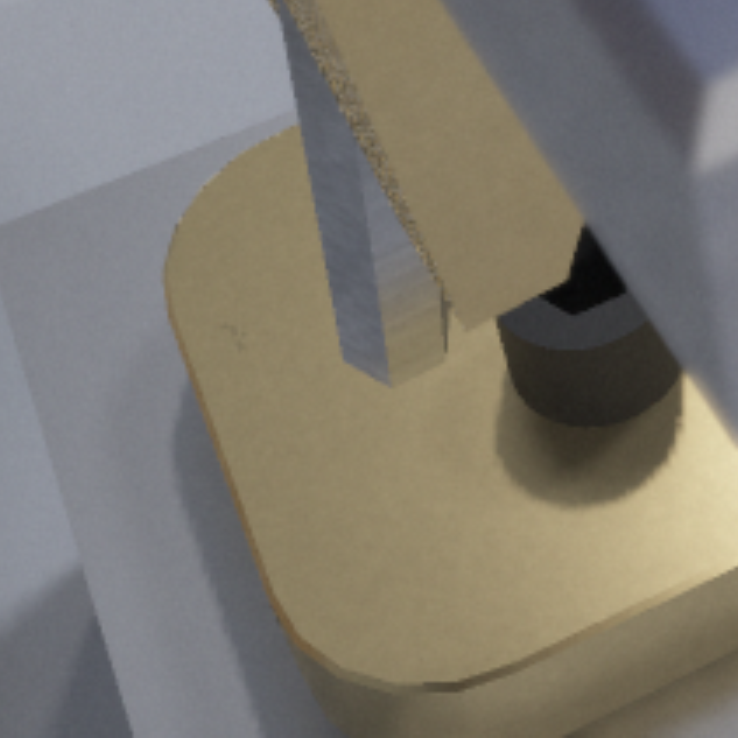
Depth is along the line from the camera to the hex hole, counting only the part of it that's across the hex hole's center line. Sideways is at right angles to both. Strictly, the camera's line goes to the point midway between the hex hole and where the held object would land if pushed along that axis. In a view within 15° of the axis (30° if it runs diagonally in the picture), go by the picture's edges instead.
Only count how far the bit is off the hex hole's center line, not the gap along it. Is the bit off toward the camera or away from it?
toward
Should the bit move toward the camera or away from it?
away
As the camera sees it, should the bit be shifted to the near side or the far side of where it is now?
the far side
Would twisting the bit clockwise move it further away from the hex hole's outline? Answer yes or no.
No
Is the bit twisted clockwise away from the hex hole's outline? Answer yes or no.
No
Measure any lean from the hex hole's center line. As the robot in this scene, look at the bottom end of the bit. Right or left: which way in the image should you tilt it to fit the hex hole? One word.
right
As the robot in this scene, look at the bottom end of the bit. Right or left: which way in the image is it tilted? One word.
left
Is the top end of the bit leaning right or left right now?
Right
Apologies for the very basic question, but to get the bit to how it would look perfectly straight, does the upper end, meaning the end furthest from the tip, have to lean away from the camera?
Yes
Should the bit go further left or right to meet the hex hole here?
right
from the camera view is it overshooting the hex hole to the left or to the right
to the left
